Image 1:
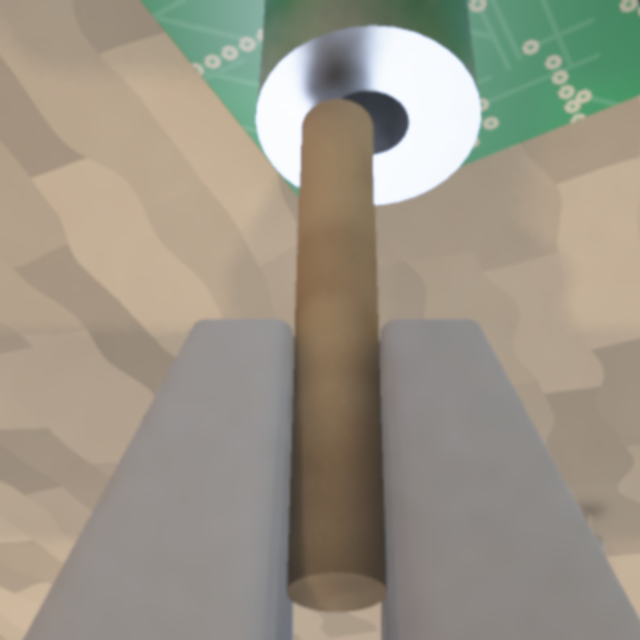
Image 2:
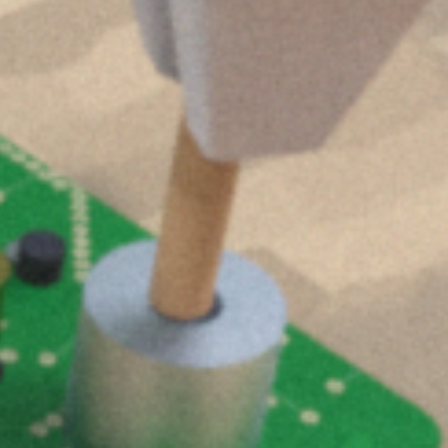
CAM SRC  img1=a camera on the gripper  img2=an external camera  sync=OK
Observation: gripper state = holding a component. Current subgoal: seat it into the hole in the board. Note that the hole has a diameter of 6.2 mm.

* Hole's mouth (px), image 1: (368, 124)
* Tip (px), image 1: (336, 128)
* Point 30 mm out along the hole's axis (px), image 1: (377, 477)
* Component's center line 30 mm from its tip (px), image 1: (336, 502)
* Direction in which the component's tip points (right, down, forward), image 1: [0.00, -0.83, 0.56]
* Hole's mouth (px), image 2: (185, 301)
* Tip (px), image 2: (179, 298)
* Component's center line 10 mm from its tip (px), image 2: (198, 200)
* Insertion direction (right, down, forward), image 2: [0.00, 0.75, 0.66]
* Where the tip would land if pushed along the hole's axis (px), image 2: (175, 321)
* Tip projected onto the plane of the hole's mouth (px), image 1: (336, 106)

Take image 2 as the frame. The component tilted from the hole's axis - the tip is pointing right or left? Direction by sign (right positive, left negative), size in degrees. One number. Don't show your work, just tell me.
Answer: 0

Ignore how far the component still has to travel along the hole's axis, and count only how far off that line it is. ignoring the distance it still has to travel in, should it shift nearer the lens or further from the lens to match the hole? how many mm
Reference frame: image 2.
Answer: further from the lens, 3 mm

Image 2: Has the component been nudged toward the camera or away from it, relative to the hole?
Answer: Toward it

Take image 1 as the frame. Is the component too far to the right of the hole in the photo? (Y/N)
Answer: N

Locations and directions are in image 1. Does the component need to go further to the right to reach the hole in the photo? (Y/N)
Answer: Y
